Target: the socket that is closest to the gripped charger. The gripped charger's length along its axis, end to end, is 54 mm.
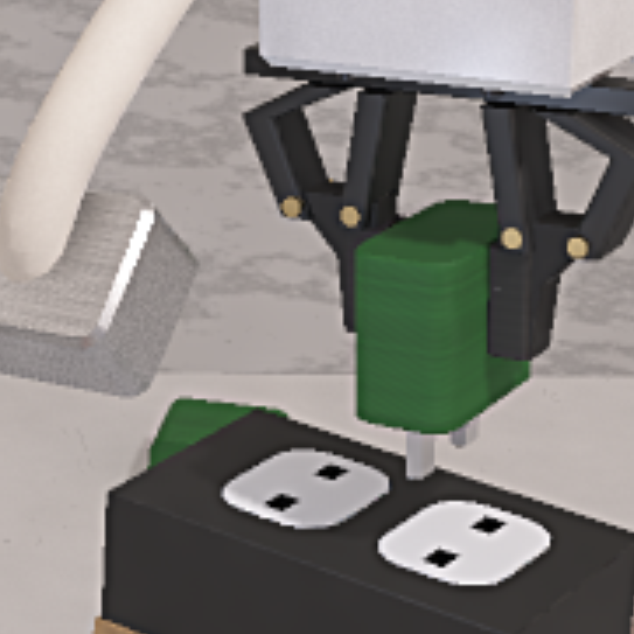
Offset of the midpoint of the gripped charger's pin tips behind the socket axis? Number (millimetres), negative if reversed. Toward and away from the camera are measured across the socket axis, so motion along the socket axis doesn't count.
5.0
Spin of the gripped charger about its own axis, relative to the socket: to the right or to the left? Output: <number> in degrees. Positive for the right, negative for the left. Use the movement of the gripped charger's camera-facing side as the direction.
3
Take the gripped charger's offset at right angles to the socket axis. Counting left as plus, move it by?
-7.2 mm
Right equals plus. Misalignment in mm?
-7.2 mm
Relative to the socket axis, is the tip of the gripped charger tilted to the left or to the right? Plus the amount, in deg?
5° right
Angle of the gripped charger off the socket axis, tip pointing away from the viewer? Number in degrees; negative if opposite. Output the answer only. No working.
-3
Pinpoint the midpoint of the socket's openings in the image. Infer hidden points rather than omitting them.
(464, 541)
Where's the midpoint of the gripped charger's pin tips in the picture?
(442, 458)
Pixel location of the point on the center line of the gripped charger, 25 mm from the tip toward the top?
(444, 355)
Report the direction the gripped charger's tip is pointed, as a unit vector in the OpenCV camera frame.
[0.05, 0.89, 0.44]
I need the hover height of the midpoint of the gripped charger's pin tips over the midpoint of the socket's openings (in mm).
18.0
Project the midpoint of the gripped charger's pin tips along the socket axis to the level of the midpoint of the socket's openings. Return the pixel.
(434, 528)
